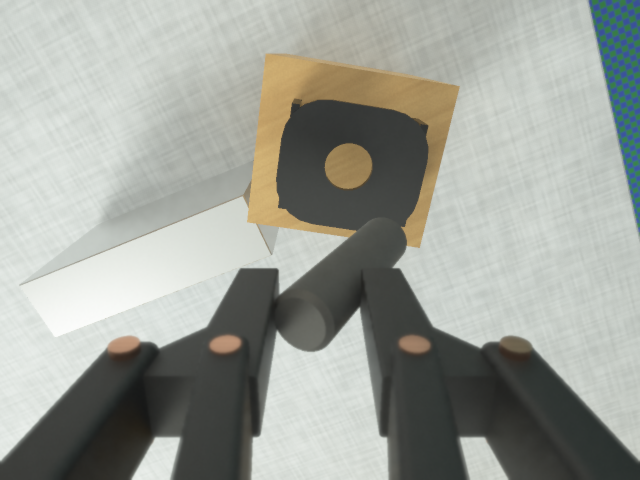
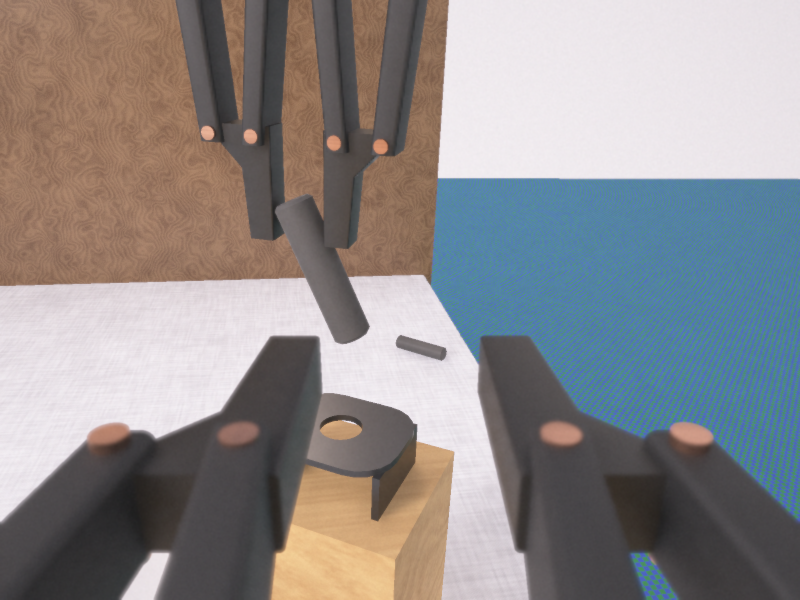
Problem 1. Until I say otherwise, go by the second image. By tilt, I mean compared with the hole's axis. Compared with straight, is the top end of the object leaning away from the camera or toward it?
Away

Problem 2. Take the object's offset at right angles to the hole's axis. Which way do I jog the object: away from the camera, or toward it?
away

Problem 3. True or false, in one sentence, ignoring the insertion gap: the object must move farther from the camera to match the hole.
True, it must move farther from the camera.

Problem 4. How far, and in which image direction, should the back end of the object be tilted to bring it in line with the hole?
23.8° to the right

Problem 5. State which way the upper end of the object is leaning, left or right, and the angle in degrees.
Left, 23.8 degrees

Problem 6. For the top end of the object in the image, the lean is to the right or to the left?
left

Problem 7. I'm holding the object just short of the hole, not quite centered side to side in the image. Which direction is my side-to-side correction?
Leftward.
